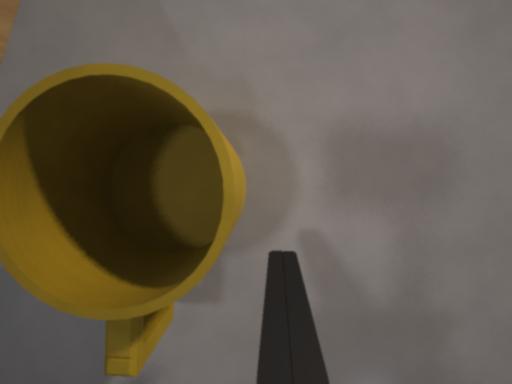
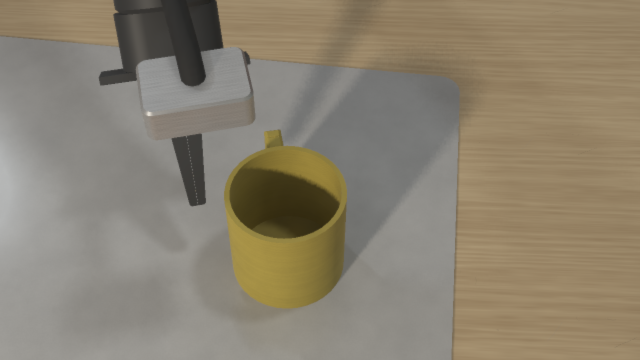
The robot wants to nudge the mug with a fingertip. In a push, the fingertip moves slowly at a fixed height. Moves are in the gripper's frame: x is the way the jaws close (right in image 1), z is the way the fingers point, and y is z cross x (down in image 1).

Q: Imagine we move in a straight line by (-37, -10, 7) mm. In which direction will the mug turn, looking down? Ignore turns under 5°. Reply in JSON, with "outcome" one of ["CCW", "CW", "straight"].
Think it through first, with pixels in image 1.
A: The push goes from (281, 254) to (194, 224).
In image 1, it goes mostly left.
The center of mass is at (156, 202). Projected to the push's height, it's at (144, 204).
The push's line passes through the center of mass.
Pushing left, through the center of mass, slides it with almost no turn.
Answer: {"outcome": "straight"}

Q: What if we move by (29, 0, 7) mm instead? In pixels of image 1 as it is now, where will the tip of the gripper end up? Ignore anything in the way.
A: (345, 242)

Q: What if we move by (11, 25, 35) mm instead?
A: (295, 235)

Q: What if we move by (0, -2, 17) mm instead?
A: (279, 223)

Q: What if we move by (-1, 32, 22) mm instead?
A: (274, 262)

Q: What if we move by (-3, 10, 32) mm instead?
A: (271, 220)

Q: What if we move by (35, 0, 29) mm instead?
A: (349, 210)

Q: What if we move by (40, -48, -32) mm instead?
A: (469, 225)
